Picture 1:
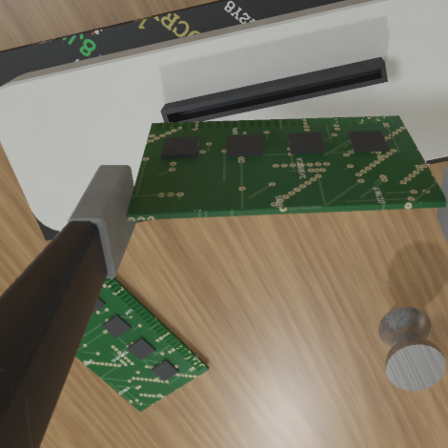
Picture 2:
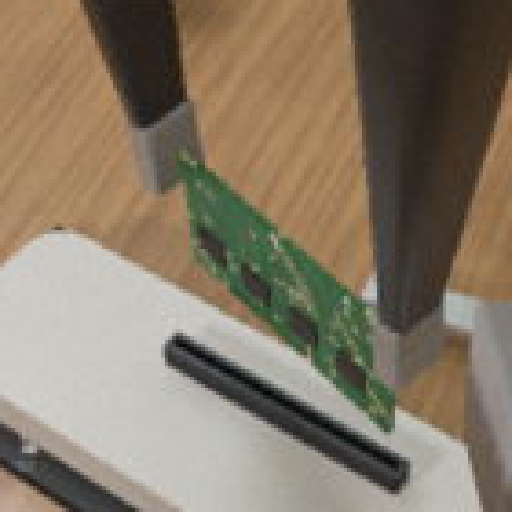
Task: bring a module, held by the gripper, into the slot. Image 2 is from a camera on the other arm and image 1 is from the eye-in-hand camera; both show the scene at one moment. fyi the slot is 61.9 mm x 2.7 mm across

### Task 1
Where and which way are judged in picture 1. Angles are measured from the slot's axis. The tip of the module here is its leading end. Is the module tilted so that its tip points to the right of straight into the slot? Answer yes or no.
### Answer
no

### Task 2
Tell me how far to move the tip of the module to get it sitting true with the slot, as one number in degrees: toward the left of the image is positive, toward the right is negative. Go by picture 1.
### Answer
-5.1°

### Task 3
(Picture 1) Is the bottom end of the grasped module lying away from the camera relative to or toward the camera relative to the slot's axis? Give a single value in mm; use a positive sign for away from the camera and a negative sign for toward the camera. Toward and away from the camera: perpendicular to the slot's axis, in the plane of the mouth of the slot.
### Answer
0

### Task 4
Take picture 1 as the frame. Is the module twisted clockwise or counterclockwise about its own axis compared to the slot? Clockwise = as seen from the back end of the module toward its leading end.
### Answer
Clockwise

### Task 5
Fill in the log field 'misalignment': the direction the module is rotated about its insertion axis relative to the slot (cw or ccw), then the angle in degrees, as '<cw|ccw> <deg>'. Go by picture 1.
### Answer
cw 12.5

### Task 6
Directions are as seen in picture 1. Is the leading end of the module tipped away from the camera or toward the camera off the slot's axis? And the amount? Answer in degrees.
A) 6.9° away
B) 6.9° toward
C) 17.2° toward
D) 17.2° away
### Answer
B

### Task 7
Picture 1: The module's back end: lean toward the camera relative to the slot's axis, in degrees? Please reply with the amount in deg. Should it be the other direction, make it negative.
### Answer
-6.9
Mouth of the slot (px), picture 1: (272, 96)
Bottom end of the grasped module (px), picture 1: (277, 121)
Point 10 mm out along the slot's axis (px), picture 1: (272, 107)
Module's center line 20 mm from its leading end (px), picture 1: (283, 162)
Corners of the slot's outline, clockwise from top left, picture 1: (166, 114), (380, 68), (382, 77), (169, 123)
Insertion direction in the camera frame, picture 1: [0.00, -0.41, 0.91]
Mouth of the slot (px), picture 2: (283, 401)
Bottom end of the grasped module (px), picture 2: (290, 342)
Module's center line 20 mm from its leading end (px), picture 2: (287, 291)
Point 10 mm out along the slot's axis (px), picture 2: (283, 374)
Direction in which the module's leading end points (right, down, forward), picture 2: [0.07, 0.52, 0.85]
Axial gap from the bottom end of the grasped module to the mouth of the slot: 23 mm
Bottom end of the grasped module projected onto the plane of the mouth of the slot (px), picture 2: (289, 405)
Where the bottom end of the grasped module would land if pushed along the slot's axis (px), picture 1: (278, 95)
